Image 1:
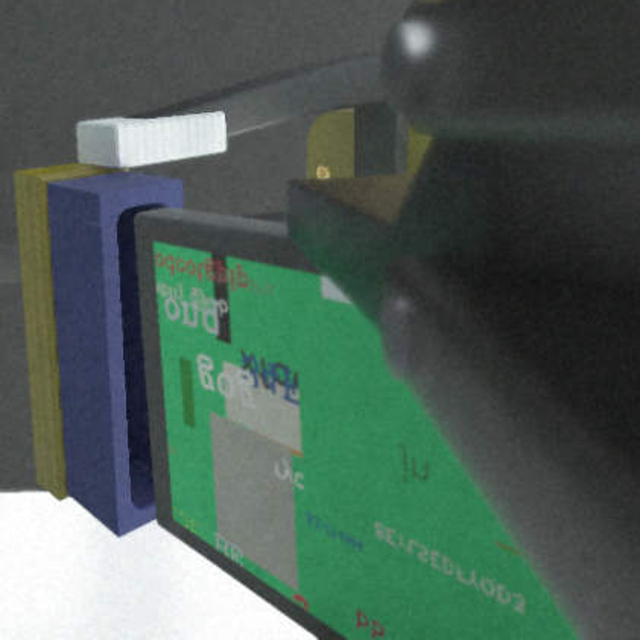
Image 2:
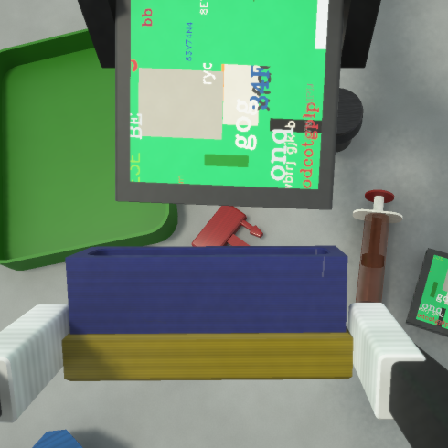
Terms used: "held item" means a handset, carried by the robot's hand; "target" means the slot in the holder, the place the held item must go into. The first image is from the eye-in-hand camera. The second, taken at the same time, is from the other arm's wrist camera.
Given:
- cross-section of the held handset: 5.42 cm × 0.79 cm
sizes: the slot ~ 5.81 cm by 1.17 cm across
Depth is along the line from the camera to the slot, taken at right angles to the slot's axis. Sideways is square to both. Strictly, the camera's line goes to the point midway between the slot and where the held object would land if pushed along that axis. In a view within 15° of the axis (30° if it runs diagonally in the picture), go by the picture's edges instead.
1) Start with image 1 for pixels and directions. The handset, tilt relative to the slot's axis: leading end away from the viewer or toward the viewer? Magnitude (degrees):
away, 2°

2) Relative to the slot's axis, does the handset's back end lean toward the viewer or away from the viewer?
toward

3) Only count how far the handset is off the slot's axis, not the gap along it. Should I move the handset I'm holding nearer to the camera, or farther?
I should move it farther.

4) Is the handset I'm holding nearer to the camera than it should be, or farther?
It's nearer than it should be.

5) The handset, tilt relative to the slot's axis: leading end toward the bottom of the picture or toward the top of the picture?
down

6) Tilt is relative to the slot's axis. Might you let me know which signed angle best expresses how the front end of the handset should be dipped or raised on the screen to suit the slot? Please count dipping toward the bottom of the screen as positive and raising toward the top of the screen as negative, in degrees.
-2°
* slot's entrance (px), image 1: (150, 358)
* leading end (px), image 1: (163, 368)
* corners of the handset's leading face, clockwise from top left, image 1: (132, 213), (171, 206), (191, 510), (156, 528)
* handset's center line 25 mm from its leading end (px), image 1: (273, 415)
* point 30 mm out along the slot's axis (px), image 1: (270, 416)
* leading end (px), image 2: (224, 205)
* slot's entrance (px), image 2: (210, 251)
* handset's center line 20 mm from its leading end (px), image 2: (227, 124)
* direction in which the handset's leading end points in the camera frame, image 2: [-0.04, 0.99, 0.14]
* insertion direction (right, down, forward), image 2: [0.00, 0.99, 0.15]
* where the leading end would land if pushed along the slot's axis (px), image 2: (225, 247)
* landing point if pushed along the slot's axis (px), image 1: (125, 350)
